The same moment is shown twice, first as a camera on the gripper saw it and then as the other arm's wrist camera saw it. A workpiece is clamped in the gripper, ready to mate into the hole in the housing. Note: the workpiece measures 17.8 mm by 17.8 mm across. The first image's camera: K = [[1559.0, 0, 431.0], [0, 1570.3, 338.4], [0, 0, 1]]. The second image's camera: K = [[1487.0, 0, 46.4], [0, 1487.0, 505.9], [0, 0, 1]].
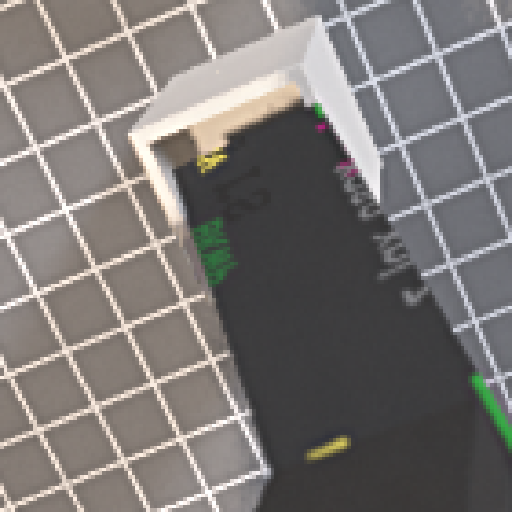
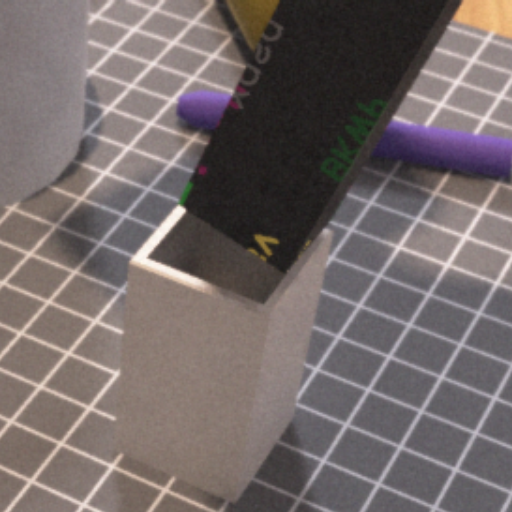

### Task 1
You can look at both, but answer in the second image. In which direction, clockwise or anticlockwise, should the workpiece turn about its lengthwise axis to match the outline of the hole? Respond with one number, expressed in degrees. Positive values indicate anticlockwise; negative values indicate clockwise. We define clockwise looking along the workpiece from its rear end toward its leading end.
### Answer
0
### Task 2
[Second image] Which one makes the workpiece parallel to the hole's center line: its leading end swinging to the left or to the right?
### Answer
Right
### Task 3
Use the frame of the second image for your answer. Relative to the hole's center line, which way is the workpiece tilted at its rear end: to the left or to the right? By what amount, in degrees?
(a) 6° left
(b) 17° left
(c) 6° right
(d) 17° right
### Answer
d
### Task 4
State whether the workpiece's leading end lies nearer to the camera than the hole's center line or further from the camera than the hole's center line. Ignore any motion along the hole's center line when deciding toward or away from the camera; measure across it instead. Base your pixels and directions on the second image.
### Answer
Further
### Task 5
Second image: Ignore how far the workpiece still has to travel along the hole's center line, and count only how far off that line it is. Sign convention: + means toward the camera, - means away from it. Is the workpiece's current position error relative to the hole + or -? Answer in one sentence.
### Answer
The error is -.
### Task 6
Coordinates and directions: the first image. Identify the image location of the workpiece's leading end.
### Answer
[276, 201]
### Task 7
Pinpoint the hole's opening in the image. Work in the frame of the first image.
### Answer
[254, 186]
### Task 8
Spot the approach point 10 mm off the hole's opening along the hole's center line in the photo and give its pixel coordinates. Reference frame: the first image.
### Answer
[246, 207]
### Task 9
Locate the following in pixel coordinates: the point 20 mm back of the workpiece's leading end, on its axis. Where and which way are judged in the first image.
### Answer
[312, 280]
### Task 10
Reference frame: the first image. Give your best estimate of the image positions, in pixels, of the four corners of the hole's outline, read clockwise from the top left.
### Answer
[147, 143], [295, 81], [358, 228], [214, 286]
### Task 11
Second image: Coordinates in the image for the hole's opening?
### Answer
[232, 244]
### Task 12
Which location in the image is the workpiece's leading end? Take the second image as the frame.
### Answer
[255, 213]
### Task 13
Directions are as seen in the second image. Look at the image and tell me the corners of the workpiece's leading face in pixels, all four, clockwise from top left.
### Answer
[176, 204], [227, 156], [330, 222], [284, 275]
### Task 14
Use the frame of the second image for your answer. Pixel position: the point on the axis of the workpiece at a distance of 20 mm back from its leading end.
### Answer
[319, 97]
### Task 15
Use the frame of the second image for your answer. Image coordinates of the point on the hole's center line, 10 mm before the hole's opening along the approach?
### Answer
[241, 188]
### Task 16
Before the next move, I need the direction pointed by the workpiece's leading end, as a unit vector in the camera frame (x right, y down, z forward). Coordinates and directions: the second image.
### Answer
[-0.32, 0.62, 0.71]
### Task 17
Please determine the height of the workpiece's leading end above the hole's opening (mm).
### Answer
4.7
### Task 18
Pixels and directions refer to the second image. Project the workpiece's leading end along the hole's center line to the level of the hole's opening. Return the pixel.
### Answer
[251, 239]
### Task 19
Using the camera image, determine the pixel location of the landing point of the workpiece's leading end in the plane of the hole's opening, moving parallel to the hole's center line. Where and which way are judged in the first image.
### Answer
[279, 191]
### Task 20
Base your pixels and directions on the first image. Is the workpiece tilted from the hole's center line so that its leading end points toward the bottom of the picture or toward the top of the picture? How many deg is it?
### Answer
10° up
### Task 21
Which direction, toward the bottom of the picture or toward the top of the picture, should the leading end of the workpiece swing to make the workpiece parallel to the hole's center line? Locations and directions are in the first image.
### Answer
Down
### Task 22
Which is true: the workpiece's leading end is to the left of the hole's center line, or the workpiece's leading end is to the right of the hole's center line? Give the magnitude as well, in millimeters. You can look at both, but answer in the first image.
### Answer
2.9 mm right
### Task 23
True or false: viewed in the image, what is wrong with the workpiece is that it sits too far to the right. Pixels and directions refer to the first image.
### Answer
True
